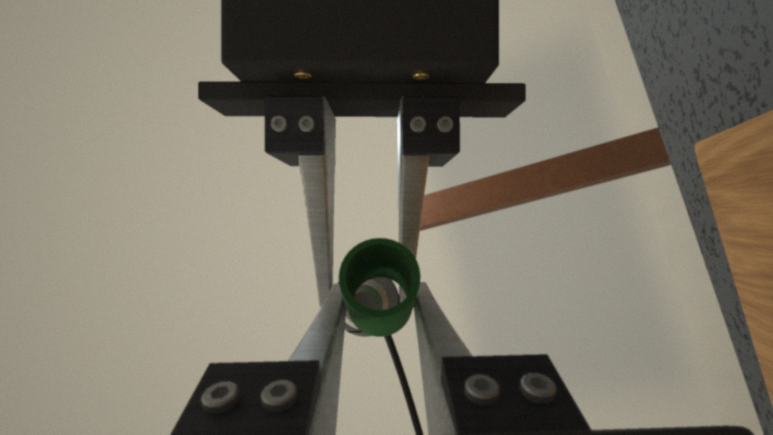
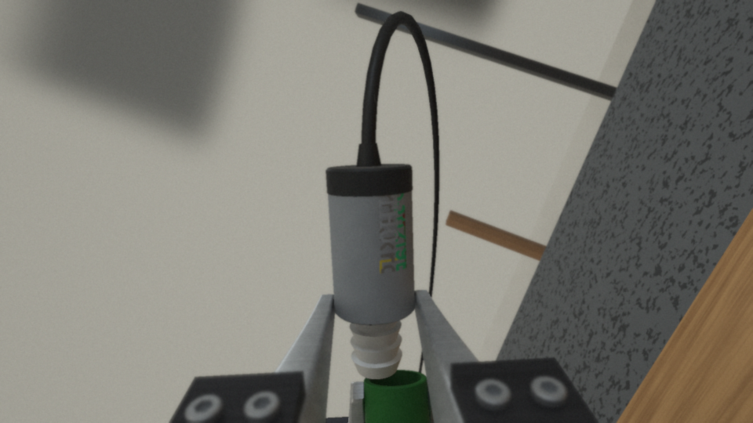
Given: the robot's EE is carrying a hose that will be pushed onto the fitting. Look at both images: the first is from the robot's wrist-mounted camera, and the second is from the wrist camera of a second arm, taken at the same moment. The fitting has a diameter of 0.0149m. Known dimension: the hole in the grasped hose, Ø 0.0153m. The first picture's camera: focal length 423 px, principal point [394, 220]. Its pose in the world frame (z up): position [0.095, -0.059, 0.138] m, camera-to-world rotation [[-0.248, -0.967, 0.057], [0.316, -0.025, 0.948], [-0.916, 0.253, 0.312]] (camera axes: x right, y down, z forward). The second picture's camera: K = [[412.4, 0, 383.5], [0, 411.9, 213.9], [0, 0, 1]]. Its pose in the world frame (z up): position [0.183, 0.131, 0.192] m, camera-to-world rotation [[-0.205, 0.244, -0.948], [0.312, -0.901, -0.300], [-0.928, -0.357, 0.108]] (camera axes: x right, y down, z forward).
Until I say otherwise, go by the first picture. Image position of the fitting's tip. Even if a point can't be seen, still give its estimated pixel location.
[362, 304]
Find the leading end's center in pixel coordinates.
[380, 303]
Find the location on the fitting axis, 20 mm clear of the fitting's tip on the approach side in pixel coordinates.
[358, 309]
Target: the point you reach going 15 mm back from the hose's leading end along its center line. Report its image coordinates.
[379, 289]
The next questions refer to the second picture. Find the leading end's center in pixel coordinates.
[395, 378]
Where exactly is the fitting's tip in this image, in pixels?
[377, 367]
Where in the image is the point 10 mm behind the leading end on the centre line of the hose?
[397, 413]
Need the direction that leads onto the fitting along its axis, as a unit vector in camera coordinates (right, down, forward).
[-0.04, -0.99, -0.17]
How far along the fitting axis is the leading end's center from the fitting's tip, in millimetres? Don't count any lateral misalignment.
3.2 mm
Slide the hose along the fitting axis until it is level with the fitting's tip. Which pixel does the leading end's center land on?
[394, 367]
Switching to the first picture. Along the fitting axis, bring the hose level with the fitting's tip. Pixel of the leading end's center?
[380, 302]
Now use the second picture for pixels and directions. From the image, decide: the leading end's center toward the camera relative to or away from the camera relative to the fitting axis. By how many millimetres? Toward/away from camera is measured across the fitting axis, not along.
0.4 mm toward
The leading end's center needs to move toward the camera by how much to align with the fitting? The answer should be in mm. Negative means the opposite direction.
-0.4
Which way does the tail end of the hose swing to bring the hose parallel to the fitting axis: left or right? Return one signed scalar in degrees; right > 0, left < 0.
-0.6
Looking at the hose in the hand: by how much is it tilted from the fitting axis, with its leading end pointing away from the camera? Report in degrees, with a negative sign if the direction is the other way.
16.0
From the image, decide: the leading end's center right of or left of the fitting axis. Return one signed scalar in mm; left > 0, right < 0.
-5.1
